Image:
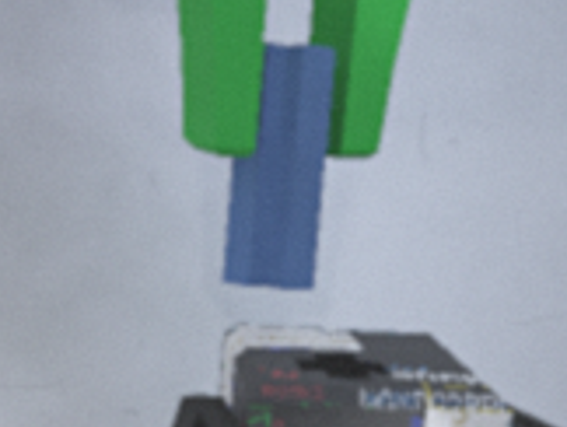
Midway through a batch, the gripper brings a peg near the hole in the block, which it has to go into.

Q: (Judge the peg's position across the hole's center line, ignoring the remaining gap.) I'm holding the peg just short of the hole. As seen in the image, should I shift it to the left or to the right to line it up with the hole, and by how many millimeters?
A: To the right, 11.5 mm
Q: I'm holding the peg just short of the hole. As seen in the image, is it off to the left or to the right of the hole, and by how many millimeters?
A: To the left, 11.5 mm
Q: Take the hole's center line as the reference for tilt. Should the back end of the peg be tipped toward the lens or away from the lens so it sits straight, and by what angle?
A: Toward the lens, 7°
